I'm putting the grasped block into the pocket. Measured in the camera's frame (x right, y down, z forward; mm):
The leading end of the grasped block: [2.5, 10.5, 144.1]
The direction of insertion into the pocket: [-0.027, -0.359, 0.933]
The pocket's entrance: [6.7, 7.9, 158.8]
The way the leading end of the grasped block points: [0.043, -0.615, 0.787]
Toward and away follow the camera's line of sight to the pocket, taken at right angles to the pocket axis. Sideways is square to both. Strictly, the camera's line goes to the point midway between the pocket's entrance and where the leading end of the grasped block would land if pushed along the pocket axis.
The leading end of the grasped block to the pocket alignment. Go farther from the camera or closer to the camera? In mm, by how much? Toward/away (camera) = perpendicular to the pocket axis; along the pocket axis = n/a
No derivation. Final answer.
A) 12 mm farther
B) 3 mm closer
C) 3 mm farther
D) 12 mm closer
C
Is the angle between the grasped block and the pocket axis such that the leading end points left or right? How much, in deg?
right, 6 degrees
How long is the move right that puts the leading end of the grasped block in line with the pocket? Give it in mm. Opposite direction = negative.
4
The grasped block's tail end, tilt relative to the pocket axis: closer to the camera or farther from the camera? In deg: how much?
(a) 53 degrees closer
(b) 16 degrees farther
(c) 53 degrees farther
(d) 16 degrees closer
b
